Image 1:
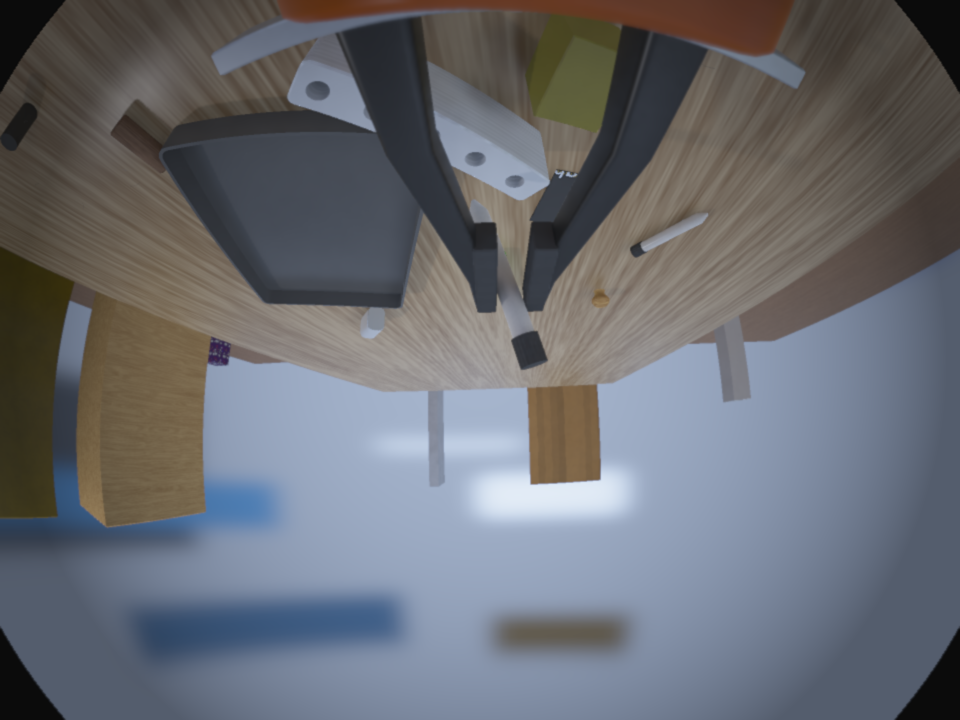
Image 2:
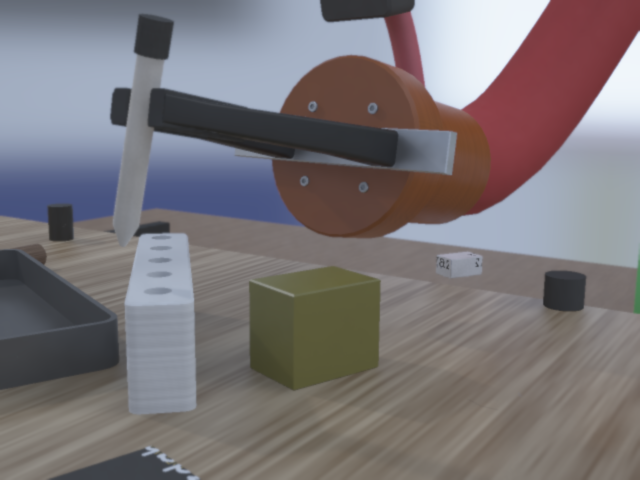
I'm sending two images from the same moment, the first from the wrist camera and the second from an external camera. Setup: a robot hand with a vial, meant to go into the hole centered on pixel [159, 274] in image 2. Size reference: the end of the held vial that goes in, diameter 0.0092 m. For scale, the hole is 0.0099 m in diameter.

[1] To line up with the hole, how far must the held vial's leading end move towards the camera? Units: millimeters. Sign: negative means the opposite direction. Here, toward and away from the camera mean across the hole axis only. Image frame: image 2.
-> -8.3
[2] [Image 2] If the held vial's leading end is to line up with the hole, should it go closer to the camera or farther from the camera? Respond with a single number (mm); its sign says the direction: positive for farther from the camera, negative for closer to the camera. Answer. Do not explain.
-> +8.3
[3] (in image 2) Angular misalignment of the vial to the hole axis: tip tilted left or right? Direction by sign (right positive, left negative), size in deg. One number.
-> -10
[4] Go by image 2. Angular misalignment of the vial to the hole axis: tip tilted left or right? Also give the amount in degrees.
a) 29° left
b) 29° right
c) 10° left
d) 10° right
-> c
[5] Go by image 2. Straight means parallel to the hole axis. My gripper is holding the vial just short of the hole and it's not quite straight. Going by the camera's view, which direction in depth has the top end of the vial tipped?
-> Toward the camera
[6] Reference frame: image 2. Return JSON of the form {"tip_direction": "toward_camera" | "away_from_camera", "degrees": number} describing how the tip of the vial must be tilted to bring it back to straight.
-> {"tip_direction": "toward_camera", "degrees": 13}
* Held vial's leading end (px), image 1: (473, 200)
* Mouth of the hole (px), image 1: (475, 159)
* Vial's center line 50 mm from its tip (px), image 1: (508, 291)
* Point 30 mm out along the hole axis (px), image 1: (476, 209)
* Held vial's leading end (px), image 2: (122, 245)
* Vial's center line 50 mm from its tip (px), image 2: (142, 113)
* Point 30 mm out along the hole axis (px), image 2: (156, 196)
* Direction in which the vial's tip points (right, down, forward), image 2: [-0.22, 0.91, 0.35]
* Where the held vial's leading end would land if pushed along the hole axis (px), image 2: (124, 281)
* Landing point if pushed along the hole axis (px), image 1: (473, 180)
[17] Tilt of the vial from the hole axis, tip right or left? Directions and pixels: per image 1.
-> Left
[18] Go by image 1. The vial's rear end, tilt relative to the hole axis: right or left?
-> Right
